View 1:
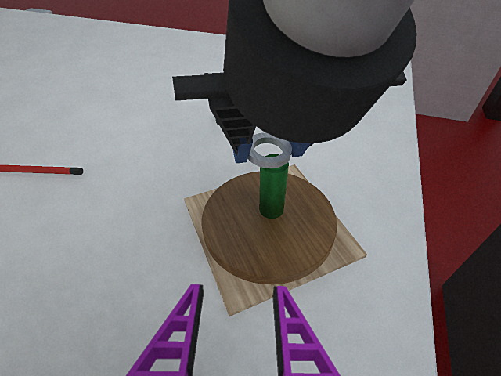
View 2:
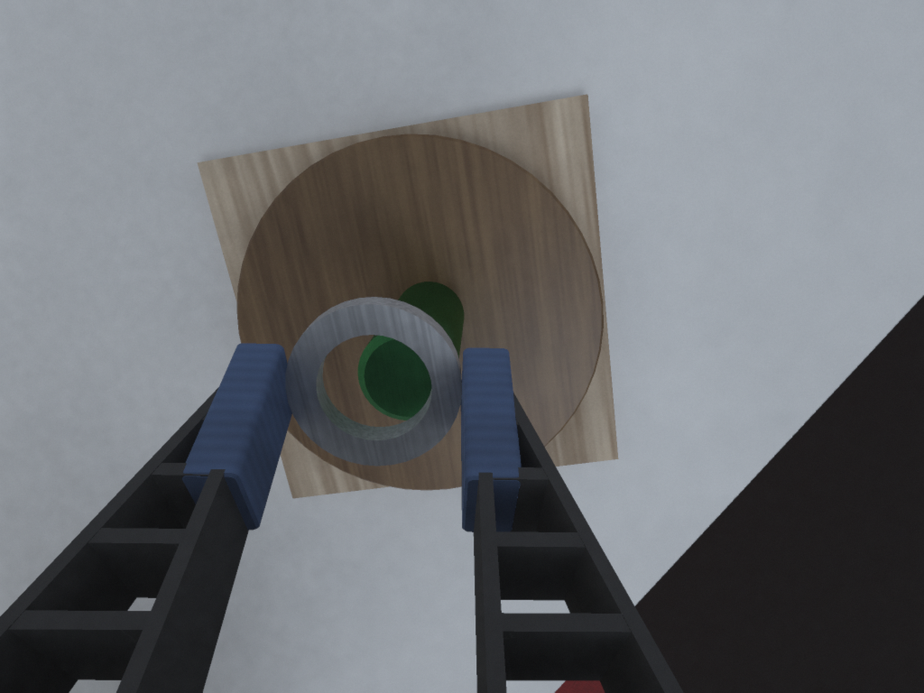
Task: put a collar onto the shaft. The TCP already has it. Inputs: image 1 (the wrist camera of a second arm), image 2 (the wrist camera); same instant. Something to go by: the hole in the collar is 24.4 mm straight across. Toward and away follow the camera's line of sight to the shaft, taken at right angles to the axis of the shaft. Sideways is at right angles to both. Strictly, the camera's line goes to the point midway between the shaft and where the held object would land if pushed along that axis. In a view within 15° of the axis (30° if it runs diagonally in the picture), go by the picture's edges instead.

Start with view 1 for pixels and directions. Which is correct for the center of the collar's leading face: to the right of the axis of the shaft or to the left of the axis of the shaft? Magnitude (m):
0.0058 m left
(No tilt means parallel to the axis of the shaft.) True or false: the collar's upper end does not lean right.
false
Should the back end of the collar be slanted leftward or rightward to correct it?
It should be slanted leftward.
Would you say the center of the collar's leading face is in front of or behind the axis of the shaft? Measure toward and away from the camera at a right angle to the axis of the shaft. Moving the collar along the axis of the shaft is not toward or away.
behind
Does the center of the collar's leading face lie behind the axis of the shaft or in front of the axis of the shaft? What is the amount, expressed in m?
0.0012 m behind
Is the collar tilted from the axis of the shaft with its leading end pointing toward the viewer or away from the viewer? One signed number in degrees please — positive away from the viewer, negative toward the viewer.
1
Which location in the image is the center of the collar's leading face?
(268, 152)
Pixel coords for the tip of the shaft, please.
(274, 161)
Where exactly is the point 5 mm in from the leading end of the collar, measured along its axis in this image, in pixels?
(268, 148)
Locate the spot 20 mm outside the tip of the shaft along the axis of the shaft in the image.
(275, 142)
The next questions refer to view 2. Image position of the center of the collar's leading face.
(377, 378)
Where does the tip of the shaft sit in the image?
(405, 378)
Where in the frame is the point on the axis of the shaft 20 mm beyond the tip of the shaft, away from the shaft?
(392, 413)
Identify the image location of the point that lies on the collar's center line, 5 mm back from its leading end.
(375, 387)
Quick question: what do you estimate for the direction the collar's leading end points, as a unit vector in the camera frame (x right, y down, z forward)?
[-0.02, -0.33, 0.94]
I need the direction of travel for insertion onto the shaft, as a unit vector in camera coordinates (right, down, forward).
[0.04, -0.30, 0.95]
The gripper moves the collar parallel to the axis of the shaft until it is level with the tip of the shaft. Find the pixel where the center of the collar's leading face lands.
(384, 366)
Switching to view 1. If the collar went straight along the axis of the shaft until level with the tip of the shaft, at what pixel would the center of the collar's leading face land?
(267, 160)
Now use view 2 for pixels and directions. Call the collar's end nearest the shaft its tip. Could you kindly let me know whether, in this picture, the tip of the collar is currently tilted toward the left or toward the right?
The tip is tilted toward the left.
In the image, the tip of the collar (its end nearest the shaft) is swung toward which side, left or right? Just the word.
left
